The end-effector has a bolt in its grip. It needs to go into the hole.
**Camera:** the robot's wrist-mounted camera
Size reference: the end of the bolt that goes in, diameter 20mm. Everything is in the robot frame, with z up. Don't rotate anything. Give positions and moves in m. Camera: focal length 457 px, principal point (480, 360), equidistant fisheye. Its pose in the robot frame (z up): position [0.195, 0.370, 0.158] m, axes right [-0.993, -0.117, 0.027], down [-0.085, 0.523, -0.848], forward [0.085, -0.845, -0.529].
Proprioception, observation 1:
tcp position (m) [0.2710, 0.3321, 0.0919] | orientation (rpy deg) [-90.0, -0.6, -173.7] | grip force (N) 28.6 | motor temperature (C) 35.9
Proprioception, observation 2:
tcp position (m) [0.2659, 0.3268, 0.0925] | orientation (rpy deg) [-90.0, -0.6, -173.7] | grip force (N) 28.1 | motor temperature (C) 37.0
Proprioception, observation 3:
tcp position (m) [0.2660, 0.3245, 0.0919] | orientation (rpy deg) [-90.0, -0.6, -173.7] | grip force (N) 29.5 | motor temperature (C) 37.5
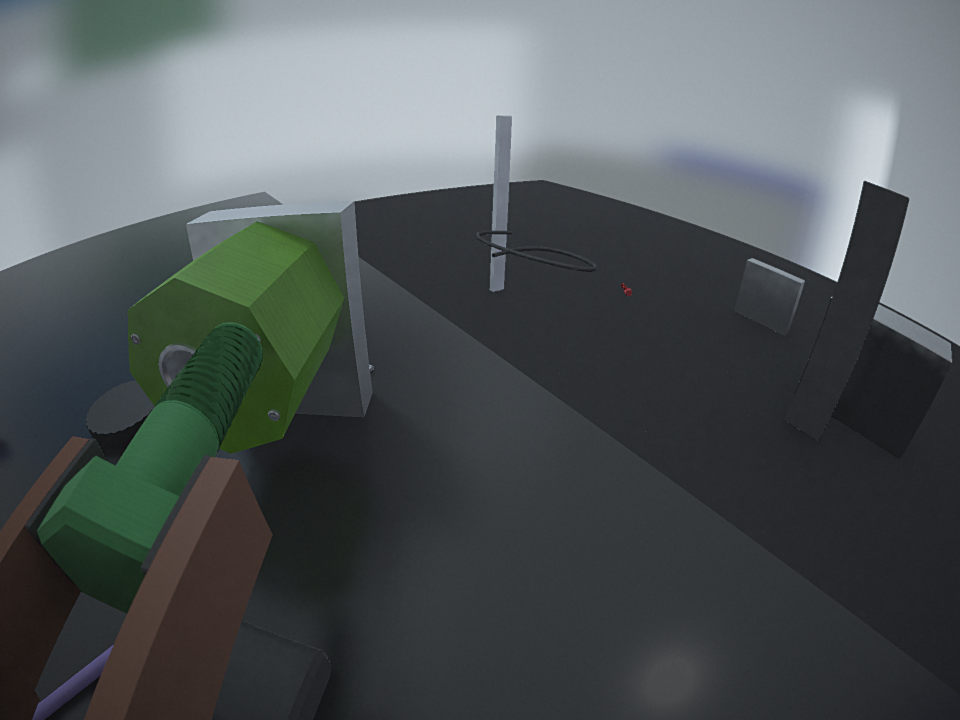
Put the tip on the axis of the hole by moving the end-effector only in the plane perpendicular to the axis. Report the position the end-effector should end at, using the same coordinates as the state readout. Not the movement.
[0.2994, 0.3282, 0.0728]
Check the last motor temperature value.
37.5 C
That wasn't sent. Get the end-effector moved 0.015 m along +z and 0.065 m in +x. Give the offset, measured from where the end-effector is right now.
[0.0650, 0.0000, 0.0150]
